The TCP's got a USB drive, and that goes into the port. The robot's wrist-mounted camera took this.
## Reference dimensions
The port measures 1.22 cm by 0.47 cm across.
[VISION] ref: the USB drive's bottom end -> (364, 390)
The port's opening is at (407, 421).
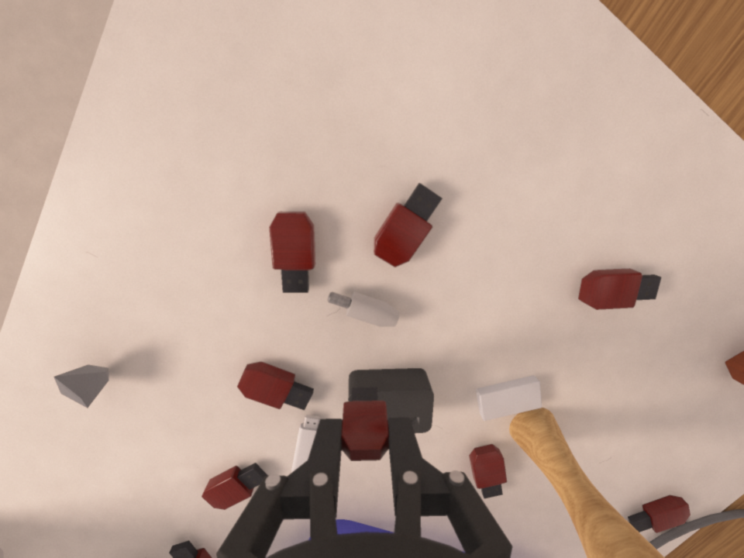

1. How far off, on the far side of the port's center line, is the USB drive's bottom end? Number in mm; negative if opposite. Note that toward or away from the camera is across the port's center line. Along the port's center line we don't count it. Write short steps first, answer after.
Tip at (364, 390), port at (407, 421)
Gap along the axis ≈ 2.3 mm
Pushed straight in, it lands at (364, 387)
Its miss has a component of 39.2 px closer to the camera
Scale that way ≈ 1.65 px/mm
Offset = 39.2 / 1.65 = 23.8 mm
Answer: -23.8

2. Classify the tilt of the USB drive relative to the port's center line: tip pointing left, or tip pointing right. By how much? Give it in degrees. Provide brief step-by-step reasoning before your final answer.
Tip at (364, 390)
30 mm back along its center line: (365, 440)
If it were straight, that would be at (366, 439)
The difference has a component of 1.7 px left
At about 2.53 px/mm, that's 1.7 / 2.53 = 0.7 mm
Its rear end leans asin(0.7 / 30) = 1° that way, so its tip points right
Answer: 1 deg right

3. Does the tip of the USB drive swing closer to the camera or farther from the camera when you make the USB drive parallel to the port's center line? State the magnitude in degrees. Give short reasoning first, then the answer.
If it were straight, the USB drive would be seen about 38° from end-on
It's seen about 38° from end-on
Its rear end leans 38 - 38 = 0°
Answer: 0 deg

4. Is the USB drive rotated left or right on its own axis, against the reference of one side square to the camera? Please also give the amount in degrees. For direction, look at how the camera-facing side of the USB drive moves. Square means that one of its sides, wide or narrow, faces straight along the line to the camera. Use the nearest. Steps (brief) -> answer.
Across its tip, its midline runs from (351, 391) to (376, 390)
Square to the camera, that would run from (351, 391) to (376, 390)
So it's rolled about 0°
Answer: 0 deg
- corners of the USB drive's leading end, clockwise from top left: (351, 387), (377, 386), (376, 394), (351, 395)
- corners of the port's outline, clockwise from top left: (395, 418), (419, 417), (418, 424), (395, 425)
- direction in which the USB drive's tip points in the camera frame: [-0.03, -0.34, 0.94]
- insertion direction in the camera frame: [-0.05, -0.33, 0.94]
